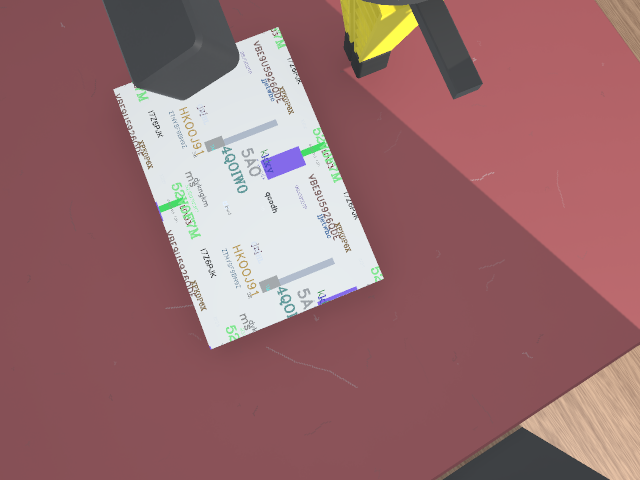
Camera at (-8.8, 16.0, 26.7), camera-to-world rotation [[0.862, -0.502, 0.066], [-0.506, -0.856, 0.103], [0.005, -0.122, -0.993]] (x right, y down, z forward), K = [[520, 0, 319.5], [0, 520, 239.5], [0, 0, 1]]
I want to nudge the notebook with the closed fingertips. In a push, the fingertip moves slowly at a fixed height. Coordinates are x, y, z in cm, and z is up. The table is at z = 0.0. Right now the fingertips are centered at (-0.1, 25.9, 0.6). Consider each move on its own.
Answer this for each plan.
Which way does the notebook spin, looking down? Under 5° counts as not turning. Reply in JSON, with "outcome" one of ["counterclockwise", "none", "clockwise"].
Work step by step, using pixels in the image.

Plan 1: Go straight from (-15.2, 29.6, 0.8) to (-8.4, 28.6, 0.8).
Center of mass: (247, 184)
Path: (75, 137) to (201, 88)
Looking along the push, its line passes 5.6 cm left of the center of mass.
Pushing on the left turns it clockwise.
Answer: {"outcome": "clockwise"}

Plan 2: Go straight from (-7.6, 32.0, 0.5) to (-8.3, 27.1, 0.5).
Center of mass: (247, 184)
Path: (184, 31) to (217, 113)
Looking along the push, its line passes 0.1 cm right of the center of mass.
That leaves almost no lever to turn it.
Answer: {"outcome": "none"}

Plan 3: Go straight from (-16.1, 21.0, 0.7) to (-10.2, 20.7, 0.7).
Center of mass: (247, 184)
Path: (139, 291) to (244, 236)
Looking along the push, its line passes 2.3 cm right of the center of mass.
Pushing on the right turns it counterclockwise.
Answer: {"outcome": "counterclockwise"}

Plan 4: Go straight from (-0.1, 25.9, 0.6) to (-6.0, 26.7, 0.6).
Center of mass: (247, 184)
Path: (365, 57) to (260, 98)
Looking along the push, its line passes 4.0 cm right of the center of mass.
Pushing on the right turns it counterclockwise.
Answer: {"outcome": "counterclockwise"}

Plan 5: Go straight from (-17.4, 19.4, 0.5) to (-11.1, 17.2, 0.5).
Center of mass: (247, 184)
Path: (132, 332) to (265, 305)
Looking along the push, its line passes 6.2 cm right of the center of mass.
Pushing on the right turns it counterclockwise.
Answer: {"outcome": "counterclockwise"}

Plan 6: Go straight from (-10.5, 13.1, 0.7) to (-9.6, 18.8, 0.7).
Center of mass: (247, 184)
Path: (317, 372) to (274, 262)
Looking along the push, its line passes 0.2 cm left of the center of mass.
That leaves almost no lever to turn it.
Answer: {"outcome": "none"}

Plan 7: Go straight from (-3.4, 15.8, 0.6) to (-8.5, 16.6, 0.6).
Center of mass: (247, 184)
Path: (410, 252) to (316, 290)
Looking along the push, its line passes 6.3 cm left of the center of mass.
Pushing on the left turns it clockwise.
Answer: {"outcome": "clockwise"}

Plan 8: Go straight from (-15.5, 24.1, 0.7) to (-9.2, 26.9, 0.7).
Center of mass: (247, 184)
Path: (119, 231) to (203, 123)
Looking along the push, its line passes 3.7 cm left of the center of mass.
Pushing on the left turns it clockwise.
Answer: {"outcome": "clockwise"}
